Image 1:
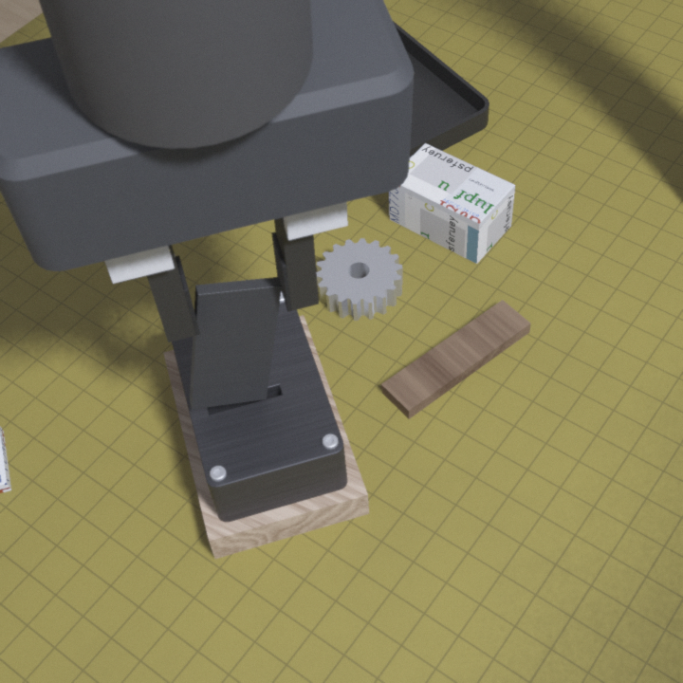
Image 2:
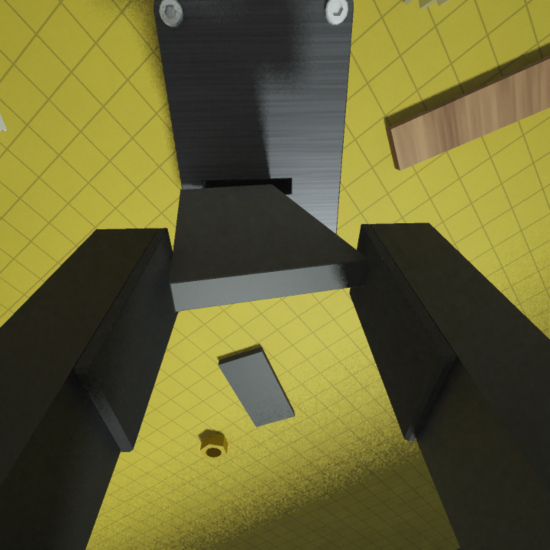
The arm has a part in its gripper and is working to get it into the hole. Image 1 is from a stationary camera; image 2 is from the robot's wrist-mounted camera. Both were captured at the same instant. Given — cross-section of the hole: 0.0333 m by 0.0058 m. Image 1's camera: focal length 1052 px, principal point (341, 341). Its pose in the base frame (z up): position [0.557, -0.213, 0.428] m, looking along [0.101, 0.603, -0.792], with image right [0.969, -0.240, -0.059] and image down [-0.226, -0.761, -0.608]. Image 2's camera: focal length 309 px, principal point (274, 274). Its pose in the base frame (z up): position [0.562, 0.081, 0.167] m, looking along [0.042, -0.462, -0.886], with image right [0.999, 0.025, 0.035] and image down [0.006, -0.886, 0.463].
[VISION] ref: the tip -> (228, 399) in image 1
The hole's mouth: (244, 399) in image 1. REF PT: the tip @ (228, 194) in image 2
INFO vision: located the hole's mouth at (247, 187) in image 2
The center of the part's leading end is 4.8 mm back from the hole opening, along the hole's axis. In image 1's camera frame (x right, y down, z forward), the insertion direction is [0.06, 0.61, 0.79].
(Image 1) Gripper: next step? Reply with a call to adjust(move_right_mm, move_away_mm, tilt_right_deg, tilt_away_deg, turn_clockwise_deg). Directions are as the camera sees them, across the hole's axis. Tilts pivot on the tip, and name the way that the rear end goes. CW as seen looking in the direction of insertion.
adjust(6.8, 1.5, -12, -1, -1)
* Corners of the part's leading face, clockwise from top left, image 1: (189, 400), (263, 390), (266, 399), (191, 409)
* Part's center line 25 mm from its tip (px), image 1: (231, 362)
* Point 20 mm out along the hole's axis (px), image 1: (238, 372)
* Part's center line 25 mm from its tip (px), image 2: (237, 211)
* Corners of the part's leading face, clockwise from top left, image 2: (180, 189), (271, 184), (272, 198), (182, 204)
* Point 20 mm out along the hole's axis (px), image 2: (244, 200)
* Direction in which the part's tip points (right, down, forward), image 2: [-0.24, -0.43, 0.87]
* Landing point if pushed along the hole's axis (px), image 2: (229, 191)
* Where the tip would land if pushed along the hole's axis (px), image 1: (229, 405)
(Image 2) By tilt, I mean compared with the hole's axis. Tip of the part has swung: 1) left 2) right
1
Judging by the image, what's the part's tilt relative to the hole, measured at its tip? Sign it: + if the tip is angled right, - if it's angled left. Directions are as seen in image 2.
-12°
